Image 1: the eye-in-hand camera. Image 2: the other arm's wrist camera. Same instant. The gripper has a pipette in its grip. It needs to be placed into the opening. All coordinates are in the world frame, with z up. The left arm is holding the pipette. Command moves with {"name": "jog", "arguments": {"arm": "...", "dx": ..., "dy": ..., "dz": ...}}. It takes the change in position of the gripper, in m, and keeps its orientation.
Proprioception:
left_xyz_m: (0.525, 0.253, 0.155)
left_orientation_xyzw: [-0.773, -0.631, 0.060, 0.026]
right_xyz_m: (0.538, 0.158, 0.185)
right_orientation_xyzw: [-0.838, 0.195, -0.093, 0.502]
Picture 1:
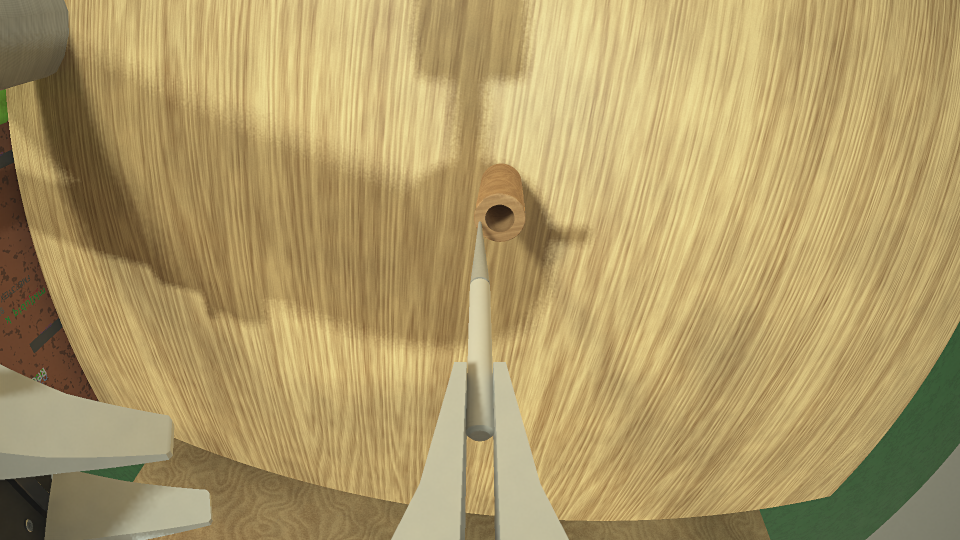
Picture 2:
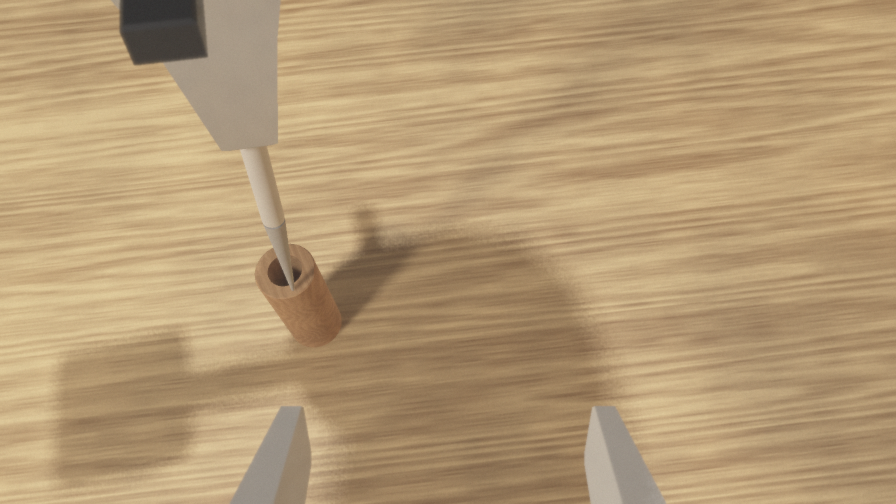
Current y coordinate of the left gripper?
0.253
